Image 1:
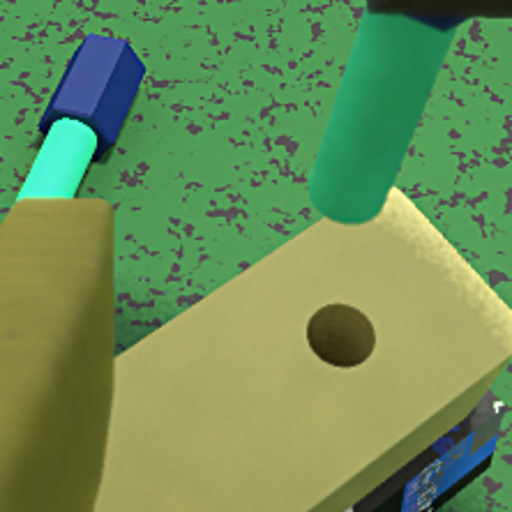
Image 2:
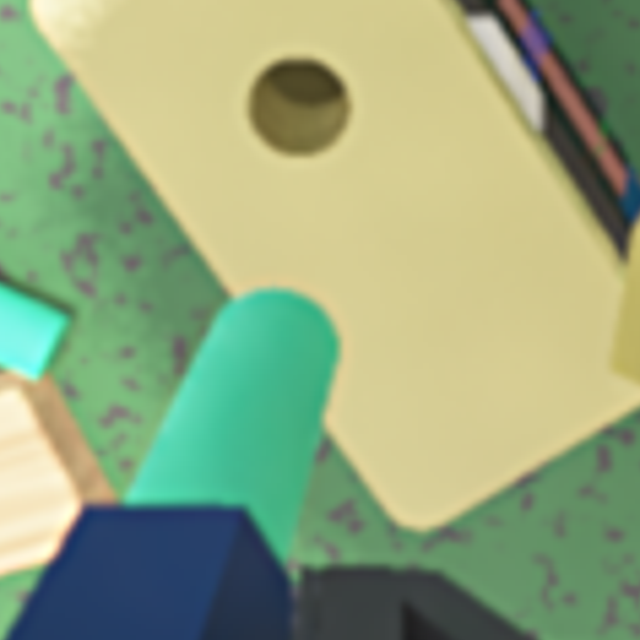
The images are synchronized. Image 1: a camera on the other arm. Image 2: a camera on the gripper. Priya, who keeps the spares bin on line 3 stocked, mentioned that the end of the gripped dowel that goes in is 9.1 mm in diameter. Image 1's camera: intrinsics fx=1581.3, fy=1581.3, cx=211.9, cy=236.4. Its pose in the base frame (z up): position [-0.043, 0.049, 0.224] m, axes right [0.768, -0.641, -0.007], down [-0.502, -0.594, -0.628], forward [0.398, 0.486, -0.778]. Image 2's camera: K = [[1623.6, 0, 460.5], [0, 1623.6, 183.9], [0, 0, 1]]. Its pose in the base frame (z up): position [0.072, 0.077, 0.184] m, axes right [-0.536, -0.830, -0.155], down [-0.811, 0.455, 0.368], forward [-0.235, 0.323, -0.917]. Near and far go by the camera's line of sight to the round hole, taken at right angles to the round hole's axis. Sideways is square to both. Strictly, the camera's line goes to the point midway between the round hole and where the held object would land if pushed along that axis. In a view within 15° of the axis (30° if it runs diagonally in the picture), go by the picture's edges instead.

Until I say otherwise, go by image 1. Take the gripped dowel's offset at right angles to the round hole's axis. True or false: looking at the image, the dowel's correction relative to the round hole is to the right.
True
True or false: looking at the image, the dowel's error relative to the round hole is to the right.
False
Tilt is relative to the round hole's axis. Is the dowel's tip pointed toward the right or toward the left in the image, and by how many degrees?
Toward the right, 2°
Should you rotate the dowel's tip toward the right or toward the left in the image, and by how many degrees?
Toward the left, 2°
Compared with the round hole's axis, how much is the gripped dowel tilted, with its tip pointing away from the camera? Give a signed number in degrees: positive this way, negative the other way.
-3
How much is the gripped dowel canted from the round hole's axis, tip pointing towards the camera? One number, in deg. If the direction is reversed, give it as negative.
+3
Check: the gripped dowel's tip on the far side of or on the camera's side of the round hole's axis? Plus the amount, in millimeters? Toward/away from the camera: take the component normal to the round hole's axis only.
Camera's side, 5 mm
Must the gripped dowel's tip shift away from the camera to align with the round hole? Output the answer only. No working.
Yes
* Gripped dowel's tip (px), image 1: [346, 191]
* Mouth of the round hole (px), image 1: [341, 335]
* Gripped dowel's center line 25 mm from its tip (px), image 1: [397, 53]
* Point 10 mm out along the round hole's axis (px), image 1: [357, 303]
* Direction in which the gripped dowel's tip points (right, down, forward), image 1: [-0.13, 0.53, 0.84]
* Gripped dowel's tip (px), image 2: [276, 348]
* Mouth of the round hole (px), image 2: [299, 107]
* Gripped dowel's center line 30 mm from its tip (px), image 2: [197, 554]
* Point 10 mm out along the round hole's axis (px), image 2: [292, 131]
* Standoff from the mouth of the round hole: 41 mm
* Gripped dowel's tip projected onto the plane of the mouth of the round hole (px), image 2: [305, 195]
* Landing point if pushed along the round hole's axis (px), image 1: [282, 341]
